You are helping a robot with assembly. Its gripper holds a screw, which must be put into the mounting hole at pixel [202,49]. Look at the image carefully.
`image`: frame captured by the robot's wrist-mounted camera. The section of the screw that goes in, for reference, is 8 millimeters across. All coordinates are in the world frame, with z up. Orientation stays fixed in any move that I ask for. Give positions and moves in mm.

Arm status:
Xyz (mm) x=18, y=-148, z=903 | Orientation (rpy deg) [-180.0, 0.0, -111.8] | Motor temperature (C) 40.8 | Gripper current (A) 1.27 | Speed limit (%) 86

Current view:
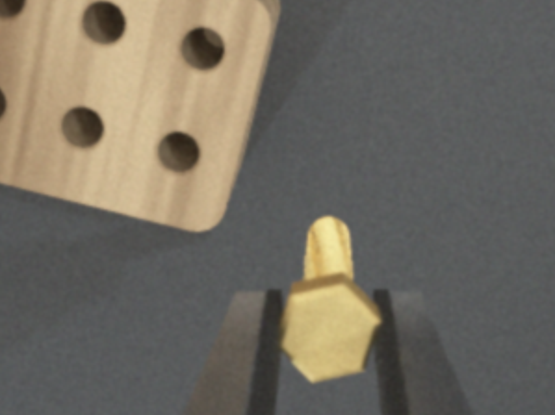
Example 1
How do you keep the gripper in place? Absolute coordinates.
x=18, y=-148, z=903
